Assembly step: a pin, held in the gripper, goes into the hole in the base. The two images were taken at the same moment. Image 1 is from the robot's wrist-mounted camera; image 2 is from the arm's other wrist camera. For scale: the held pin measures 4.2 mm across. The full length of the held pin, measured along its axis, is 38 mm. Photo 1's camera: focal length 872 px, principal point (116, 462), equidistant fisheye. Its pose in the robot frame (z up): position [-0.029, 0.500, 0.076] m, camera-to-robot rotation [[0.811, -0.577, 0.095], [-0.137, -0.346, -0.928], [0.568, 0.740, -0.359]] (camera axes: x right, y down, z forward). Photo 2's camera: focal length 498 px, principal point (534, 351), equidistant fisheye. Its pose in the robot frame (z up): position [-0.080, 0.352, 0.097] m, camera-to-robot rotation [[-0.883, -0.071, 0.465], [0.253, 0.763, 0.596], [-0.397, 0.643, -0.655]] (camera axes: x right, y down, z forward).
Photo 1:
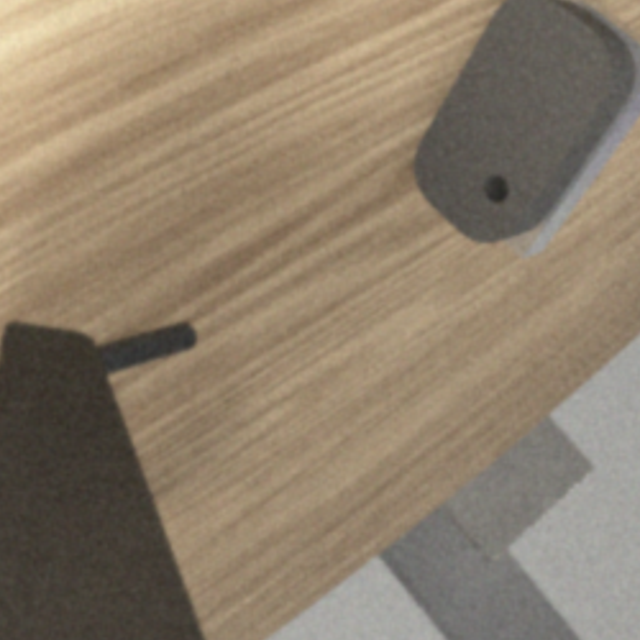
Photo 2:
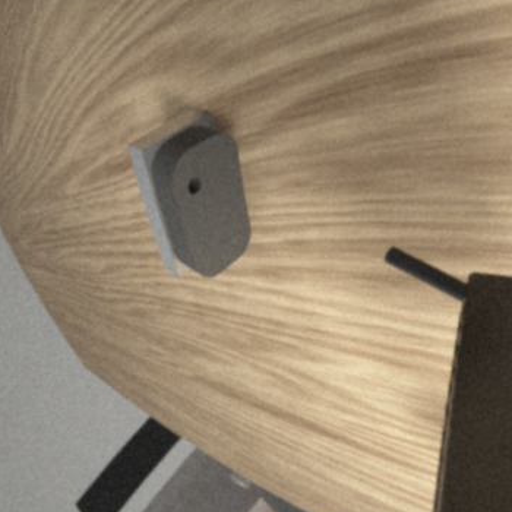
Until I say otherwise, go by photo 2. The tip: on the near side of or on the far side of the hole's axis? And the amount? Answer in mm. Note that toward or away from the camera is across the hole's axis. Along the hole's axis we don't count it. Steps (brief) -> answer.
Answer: Photo 2: tip at (389, 254), hole at (194, 185)
Photo 1: tip at (186, 335), hole at (496, 189)
Let g be the gap along the axis, d the offset away from photo 2's camera, and s the offset downward in photo 2
s ≈ -5.2 mm
In photo 2 it looks 46.4 mm out along the axis: 0.64 g + 0.77 d + 0.02 s = 46.4
In photo 1 it looks 9.3 mm across the axis (down is positive): -0.99 d + 0.15 s = 9.3
Solving: g = 84.9 mm, d = -10.2 mm
Answer: 10.2 mm to the near side

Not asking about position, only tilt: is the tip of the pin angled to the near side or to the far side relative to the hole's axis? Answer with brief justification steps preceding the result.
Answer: If it were straight, the pin would be seen about 63° from end-on
It's seen about 66° from end-on
Its back end leans 66 - 63 = 3° to the far side, so its tip points to the near side
Answer: Near side

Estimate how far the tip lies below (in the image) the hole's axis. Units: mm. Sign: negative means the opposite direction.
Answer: -5.2

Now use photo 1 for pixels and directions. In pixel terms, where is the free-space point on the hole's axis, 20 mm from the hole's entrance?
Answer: (448, 200)

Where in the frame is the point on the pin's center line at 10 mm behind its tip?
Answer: (133, 351)

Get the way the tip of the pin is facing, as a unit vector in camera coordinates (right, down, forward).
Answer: [0.76, -0.30, 0.58]

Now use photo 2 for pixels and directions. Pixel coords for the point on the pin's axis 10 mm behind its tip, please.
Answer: (426, 272)

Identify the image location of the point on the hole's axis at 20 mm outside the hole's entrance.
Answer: (230, 202)

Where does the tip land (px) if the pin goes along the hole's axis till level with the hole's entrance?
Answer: (180, 161)

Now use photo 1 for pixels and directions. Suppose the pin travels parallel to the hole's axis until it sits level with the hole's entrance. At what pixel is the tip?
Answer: (480, 238)
